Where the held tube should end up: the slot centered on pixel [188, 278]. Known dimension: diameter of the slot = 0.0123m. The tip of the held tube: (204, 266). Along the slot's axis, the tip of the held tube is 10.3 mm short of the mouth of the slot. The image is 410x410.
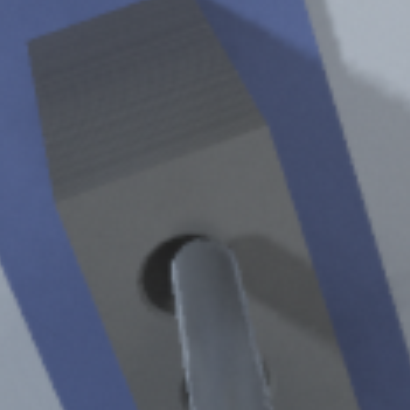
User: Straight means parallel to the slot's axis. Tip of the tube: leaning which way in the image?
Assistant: Right
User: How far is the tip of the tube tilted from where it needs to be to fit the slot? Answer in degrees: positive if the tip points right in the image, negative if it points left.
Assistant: +5°
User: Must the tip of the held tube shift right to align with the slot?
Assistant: No
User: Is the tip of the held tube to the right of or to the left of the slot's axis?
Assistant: Right
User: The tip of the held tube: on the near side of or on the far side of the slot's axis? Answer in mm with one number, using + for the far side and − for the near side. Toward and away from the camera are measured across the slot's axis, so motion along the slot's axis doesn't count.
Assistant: -6.8
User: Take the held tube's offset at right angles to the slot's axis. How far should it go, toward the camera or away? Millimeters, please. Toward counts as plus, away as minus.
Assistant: -6.8 mm
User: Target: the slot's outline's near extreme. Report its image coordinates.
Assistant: (174, 240)
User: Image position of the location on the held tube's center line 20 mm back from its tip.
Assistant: (220, 349)
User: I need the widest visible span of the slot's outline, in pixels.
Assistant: 91
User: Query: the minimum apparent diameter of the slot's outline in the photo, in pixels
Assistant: 79
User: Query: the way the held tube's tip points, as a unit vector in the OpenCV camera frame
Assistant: [-0.13, -0.35, 0.93]
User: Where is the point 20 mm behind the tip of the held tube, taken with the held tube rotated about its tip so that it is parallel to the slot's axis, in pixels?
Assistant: (234, 348)
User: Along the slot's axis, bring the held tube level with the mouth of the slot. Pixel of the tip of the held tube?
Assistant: (190, 230)
